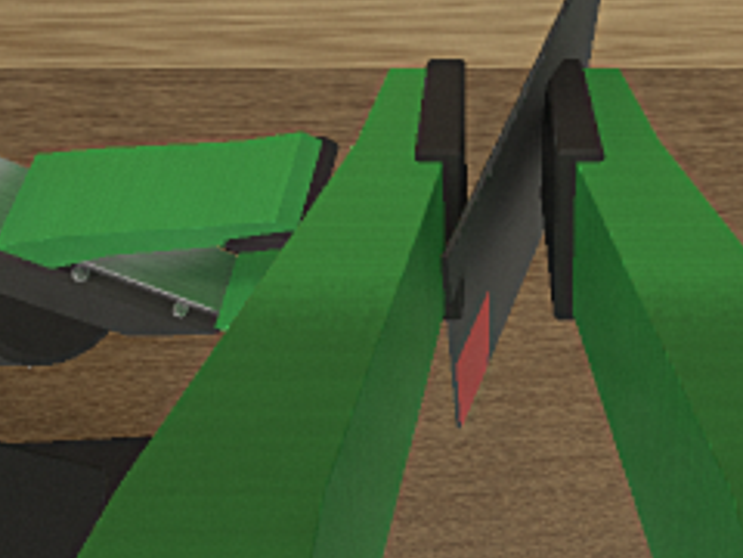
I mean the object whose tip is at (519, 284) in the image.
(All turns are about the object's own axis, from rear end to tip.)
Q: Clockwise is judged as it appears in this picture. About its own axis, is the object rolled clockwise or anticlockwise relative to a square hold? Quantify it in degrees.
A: clockwise, 25 degrees
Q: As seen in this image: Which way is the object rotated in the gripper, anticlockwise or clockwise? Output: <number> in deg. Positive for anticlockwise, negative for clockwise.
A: -25
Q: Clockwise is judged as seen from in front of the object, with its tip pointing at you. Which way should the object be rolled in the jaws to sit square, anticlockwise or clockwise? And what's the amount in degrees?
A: clockwise, 25 degrees
